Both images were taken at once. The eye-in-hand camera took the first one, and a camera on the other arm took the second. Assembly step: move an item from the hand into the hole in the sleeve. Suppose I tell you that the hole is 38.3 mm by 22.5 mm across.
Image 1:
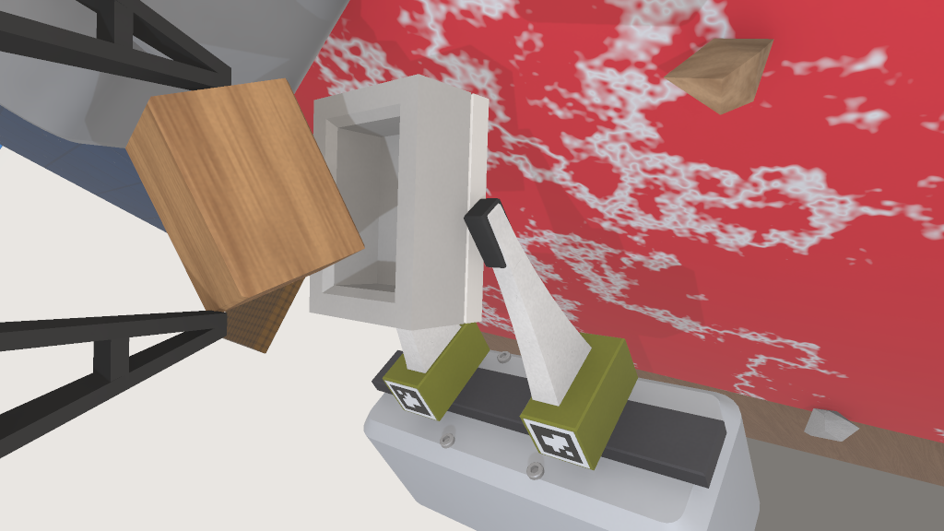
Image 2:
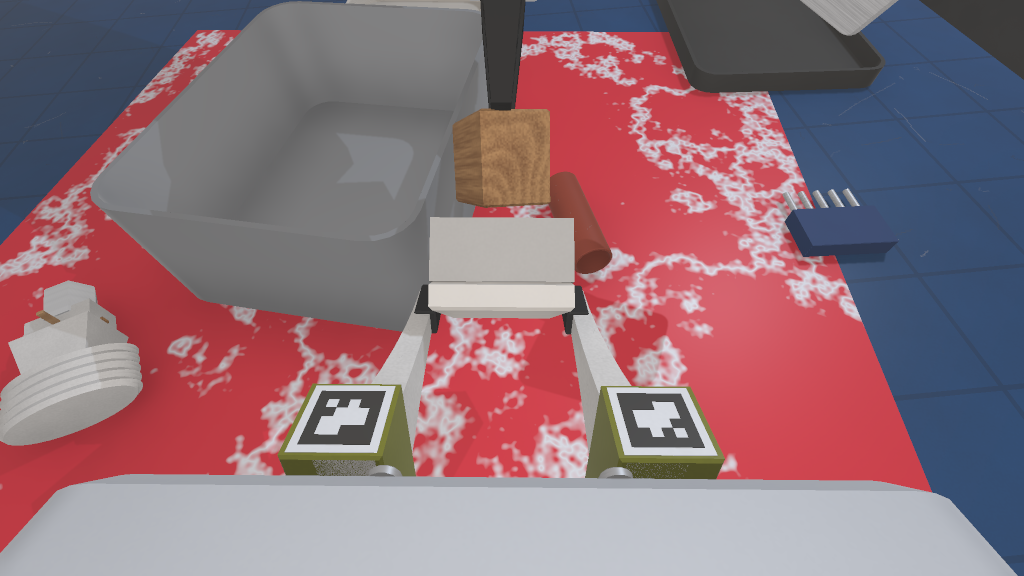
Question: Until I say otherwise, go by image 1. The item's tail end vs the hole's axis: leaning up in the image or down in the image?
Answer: Down
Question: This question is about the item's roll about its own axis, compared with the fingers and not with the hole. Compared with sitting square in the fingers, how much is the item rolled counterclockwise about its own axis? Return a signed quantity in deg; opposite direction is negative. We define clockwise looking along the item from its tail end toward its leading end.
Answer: +17
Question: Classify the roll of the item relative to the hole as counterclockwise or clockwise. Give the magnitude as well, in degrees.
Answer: Counterclockwise, 17°
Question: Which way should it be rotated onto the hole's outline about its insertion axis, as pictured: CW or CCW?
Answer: CW
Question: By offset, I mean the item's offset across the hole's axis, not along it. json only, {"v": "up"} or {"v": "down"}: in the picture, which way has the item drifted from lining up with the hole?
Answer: {"v": "up"}
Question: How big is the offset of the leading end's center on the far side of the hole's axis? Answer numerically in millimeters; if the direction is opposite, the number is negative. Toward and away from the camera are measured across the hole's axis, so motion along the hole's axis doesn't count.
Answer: +1.5
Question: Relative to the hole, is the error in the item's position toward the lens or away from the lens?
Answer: Away from the lens
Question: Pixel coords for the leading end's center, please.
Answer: [306, 181]
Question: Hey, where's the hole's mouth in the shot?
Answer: [358, 205]
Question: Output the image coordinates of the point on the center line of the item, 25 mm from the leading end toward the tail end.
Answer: [189, 215]
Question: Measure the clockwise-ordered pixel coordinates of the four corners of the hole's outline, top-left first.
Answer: [330, 126], [393, 114], [388, 293], [327, 285]
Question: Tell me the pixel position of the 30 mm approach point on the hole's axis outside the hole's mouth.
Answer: [229, 193]
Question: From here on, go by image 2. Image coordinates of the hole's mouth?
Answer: [501, 239]
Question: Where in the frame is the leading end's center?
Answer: [498, 203]
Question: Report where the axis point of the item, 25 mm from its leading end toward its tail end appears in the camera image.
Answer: [496, 122]
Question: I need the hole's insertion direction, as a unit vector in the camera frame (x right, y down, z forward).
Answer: [-0.01, 1.00, -0.10]
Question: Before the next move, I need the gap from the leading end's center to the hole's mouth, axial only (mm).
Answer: 12.9 mm
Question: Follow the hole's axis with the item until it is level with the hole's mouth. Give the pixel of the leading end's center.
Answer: [498, 241]
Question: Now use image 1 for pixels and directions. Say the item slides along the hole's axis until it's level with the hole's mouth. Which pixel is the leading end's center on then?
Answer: [355, 187]
